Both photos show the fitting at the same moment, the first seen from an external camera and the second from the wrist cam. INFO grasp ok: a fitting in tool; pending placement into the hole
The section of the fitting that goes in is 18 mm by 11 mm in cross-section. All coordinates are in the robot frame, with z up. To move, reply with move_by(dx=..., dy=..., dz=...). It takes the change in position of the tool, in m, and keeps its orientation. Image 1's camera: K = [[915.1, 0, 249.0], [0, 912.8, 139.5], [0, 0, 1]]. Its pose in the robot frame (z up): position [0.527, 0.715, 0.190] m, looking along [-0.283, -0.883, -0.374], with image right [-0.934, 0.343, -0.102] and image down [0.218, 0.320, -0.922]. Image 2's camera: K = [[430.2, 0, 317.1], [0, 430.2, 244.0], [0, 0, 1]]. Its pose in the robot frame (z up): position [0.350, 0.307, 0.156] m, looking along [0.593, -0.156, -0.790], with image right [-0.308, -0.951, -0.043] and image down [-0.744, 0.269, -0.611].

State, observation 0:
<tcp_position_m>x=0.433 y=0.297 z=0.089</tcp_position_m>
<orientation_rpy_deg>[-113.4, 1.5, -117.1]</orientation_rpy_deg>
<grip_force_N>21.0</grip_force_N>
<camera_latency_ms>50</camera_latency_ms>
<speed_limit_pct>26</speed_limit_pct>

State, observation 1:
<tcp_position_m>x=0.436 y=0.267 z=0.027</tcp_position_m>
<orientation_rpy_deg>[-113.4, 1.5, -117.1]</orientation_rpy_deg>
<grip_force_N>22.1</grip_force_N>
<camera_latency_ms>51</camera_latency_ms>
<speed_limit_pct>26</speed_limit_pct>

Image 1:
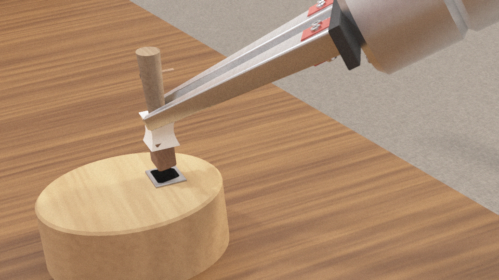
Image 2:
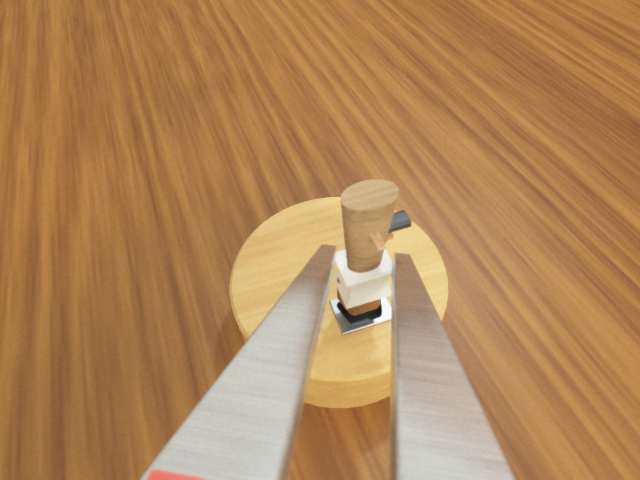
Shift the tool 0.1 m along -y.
move_by(dx=0.000, dy=-0.100, dz=0.000)
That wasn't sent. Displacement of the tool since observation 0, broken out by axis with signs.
x=0.003 y=-0.030 z=-0.062
